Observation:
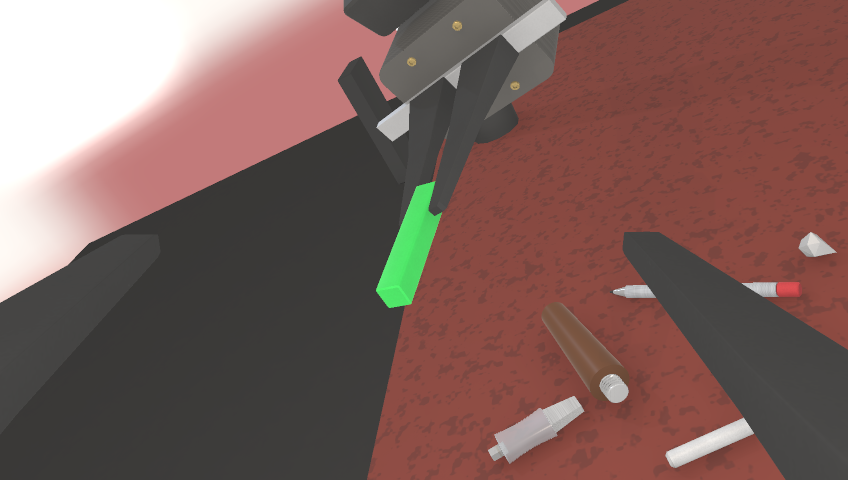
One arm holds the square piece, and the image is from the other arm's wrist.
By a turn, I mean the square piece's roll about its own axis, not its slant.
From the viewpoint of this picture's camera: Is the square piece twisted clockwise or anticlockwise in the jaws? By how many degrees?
Clockwise, 16.4°
